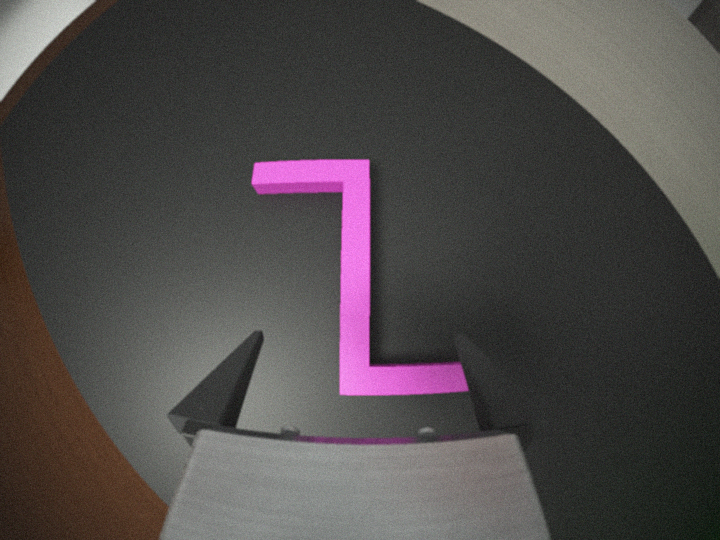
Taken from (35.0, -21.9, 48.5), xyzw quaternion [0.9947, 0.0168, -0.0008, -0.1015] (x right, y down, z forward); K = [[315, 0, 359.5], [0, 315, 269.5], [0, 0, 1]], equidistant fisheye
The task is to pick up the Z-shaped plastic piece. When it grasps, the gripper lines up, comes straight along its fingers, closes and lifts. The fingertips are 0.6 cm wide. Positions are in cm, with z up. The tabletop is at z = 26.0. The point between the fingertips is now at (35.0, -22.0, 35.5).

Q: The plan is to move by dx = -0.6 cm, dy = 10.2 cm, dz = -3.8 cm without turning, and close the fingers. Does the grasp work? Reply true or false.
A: false

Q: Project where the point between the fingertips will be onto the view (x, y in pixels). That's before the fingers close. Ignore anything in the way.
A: (354, 164)

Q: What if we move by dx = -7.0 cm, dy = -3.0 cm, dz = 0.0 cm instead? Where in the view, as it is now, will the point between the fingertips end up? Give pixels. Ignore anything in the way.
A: (200, 393)

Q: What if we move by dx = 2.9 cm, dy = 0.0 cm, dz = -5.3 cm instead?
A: (408, 338)
